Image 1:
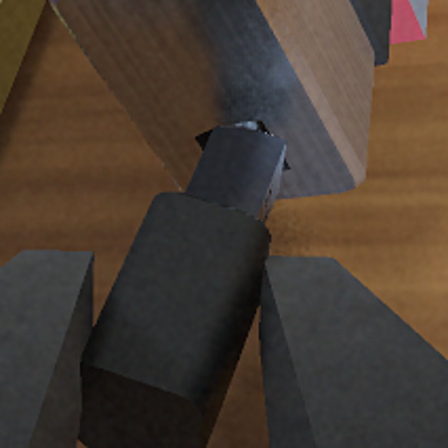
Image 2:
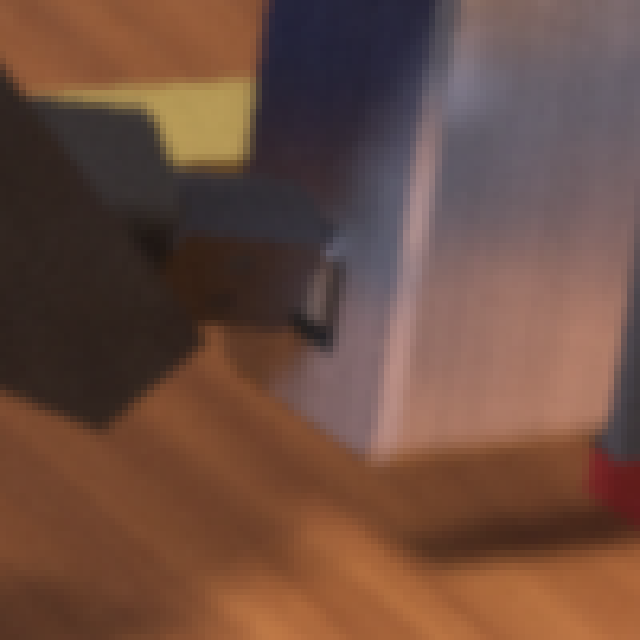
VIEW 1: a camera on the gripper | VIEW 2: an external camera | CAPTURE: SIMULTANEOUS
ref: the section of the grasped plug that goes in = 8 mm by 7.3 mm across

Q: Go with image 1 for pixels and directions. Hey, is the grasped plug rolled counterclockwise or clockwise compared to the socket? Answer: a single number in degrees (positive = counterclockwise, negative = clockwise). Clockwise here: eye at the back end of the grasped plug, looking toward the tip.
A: -25
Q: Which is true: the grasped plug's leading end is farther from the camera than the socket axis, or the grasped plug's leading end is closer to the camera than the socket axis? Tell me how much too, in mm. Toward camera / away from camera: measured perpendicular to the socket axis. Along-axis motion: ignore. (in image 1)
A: Closer, 3.6 mm
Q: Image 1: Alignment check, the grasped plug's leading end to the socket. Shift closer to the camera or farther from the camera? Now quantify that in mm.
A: Farther, 3.6 mm
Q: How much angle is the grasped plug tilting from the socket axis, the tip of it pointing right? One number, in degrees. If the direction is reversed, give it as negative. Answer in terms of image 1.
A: 11
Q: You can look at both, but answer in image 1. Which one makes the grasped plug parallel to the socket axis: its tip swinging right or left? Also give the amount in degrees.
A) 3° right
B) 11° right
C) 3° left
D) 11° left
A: D
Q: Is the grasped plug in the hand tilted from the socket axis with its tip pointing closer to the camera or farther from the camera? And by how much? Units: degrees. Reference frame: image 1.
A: Farther, 4°
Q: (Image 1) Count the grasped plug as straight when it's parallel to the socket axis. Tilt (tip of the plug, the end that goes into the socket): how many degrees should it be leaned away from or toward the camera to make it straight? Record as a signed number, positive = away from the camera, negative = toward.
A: -4°
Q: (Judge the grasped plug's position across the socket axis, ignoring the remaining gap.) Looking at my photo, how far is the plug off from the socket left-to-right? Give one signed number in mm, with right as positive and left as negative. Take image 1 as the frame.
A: +0.8 mm
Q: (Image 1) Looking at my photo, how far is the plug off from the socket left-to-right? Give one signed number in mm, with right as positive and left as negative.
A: +0.8 mm
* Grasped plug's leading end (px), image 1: (248, 153)
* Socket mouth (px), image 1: (240, 149)
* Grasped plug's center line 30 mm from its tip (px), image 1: (142, 409)
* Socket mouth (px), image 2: (308, 275)
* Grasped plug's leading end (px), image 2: (295, 250)
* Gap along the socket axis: 2.9 mm
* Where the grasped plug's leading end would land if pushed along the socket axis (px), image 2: (333, 246)
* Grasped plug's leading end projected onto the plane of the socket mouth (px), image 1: (251, 130)
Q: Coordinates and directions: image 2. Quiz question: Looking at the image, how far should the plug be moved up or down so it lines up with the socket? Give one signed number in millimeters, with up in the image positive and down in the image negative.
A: -1.7 mm
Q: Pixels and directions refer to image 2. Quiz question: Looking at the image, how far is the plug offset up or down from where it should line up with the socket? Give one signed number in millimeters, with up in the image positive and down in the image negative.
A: +1.7 mm
